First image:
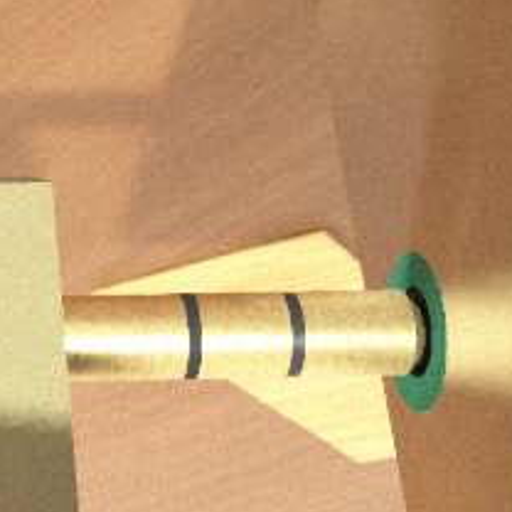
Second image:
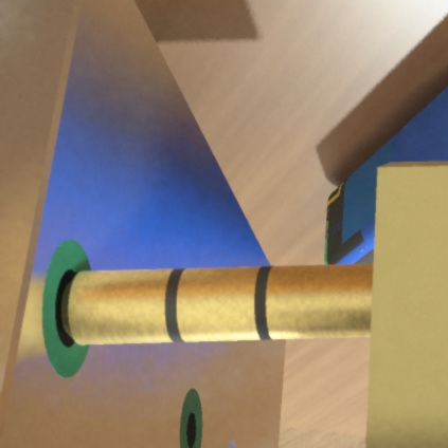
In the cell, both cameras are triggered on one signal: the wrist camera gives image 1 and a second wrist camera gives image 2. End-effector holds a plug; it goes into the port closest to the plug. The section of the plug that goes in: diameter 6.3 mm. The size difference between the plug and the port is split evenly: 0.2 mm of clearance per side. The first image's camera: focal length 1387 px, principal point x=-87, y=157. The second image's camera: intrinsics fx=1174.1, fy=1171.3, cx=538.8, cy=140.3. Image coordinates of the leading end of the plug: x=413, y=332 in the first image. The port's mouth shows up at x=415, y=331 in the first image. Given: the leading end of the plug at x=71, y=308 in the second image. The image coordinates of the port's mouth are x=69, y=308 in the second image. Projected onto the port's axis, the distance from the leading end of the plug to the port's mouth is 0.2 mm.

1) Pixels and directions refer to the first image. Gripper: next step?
It's lined up and straight, so guide it straight in.
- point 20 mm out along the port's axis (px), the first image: x=147, y=336
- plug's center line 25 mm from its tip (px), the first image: x=78, y=337
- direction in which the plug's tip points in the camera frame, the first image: [1.00, -0.02, 0.02]
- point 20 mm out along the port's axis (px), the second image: x=300, y=301
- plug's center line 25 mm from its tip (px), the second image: x=360, y=300
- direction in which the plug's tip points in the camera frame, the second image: [-1.00, 0.02, -0.02]
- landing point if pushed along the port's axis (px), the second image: x=69, y=308
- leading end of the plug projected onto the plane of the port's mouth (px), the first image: x=415, y=332
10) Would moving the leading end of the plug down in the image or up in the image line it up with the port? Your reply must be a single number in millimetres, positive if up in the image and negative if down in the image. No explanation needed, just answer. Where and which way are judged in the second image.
0.0
